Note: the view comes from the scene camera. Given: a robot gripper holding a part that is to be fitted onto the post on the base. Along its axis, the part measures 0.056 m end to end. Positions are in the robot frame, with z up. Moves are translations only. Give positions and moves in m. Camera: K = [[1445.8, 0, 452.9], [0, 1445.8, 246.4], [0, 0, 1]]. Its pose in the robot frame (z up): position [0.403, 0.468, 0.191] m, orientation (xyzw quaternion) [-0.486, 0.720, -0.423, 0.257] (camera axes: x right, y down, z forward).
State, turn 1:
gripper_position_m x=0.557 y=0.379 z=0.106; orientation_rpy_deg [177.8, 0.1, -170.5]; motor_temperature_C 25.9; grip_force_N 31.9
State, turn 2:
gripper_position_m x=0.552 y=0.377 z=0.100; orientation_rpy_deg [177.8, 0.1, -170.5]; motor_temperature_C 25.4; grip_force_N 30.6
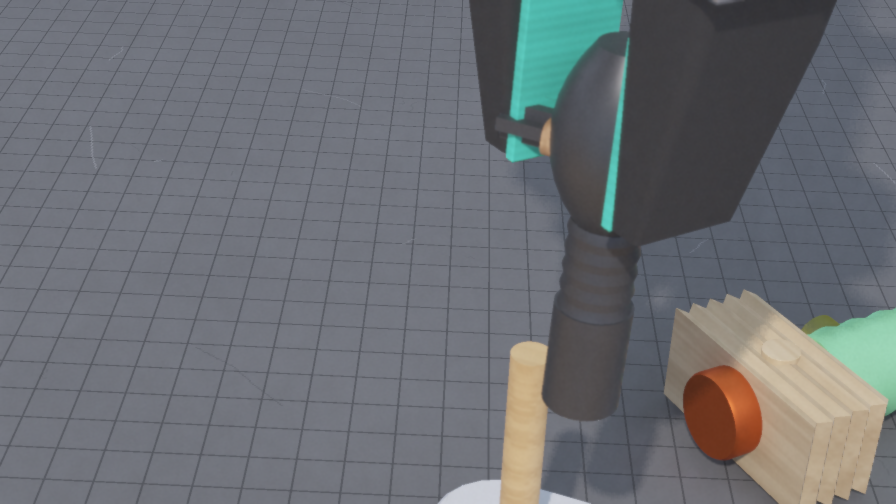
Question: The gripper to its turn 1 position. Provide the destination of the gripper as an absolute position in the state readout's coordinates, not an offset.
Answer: x=0.557 y=0.379 z=0.106
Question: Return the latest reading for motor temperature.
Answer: 25.4 C
